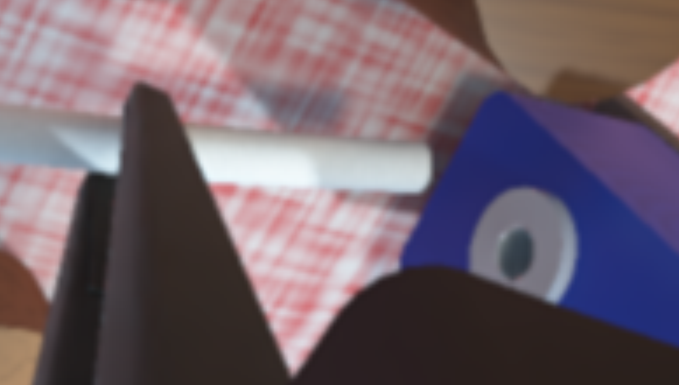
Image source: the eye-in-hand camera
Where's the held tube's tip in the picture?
[416, 167]

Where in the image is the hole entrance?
[514, 253]

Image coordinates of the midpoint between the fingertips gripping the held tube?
[123, 139]

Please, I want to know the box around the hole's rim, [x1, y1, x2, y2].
[496, 227, 532, 279]

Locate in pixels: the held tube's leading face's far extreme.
[402, 165]

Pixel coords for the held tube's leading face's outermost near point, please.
[430, 168]

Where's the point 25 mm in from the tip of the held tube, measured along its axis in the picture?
[258, 156]

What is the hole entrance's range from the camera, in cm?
17.1 cm

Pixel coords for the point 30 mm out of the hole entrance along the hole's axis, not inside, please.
[352, 229]

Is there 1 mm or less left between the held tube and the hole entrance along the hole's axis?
No

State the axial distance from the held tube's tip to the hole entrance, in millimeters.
18

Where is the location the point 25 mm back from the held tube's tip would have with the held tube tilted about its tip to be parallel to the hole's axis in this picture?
[269, 136]

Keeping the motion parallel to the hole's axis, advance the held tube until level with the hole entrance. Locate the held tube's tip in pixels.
[505, 183]

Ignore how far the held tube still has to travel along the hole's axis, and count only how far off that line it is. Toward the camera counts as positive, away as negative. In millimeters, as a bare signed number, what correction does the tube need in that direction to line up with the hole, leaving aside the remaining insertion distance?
5

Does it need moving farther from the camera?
No.

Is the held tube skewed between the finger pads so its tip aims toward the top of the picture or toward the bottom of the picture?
Up

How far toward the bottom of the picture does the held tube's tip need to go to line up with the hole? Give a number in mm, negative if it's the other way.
10

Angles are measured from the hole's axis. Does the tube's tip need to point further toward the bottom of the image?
Yes

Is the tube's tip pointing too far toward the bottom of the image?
No

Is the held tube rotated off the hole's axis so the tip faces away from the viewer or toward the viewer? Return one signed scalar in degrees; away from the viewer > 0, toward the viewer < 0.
-4.8

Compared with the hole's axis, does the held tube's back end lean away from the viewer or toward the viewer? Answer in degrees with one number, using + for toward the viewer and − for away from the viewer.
-4.8
